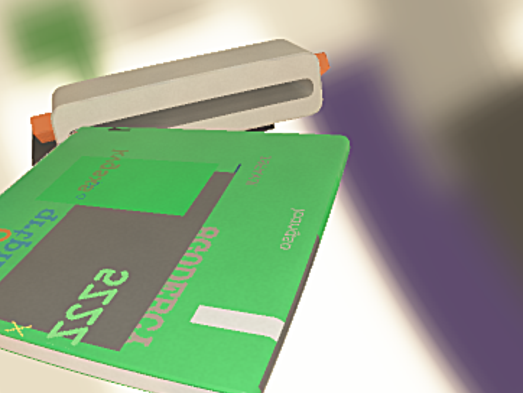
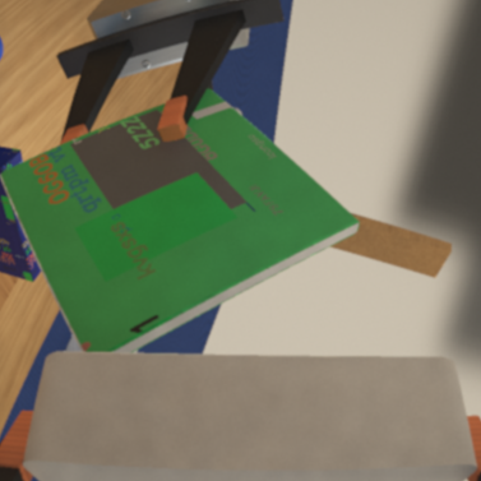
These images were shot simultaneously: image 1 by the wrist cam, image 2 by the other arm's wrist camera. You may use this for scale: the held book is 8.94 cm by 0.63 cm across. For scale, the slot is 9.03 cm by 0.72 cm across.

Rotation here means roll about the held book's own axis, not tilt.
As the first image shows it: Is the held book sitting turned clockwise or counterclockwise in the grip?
Counterclockwise
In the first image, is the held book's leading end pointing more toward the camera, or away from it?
Away
